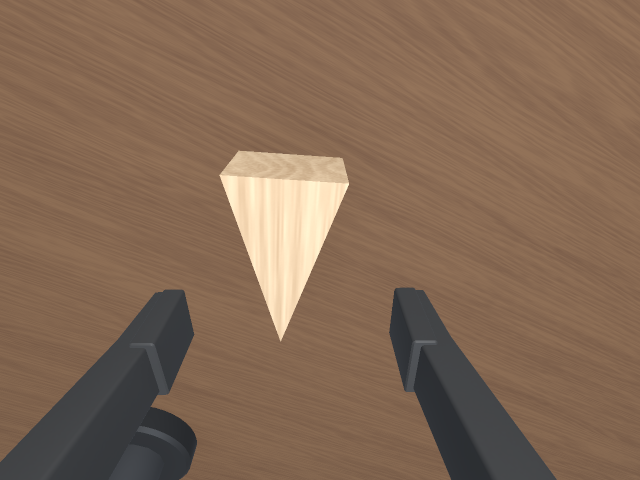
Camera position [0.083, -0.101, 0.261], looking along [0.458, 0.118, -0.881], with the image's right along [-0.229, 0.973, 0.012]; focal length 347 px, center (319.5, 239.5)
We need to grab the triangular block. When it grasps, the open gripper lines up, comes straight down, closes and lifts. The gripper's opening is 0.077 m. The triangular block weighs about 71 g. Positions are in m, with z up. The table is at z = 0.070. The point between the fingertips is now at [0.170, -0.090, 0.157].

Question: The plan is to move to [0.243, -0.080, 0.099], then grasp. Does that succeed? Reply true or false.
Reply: false
